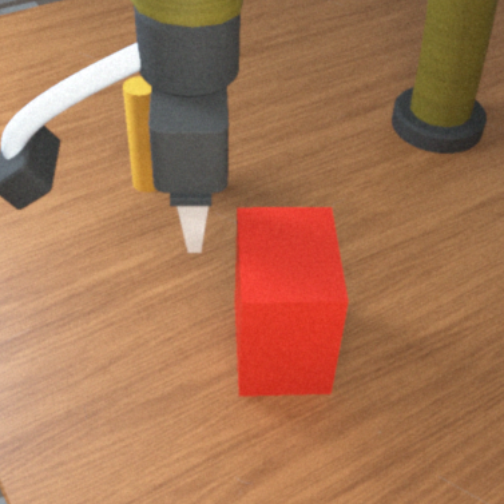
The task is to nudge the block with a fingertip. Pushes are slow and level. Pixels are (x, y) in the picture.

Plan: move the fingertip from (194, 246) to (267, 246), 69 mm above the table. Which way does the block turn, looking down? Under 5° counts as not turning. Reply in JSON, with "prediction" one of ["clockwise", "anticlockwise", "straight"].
{"prediction": "clockwise"}
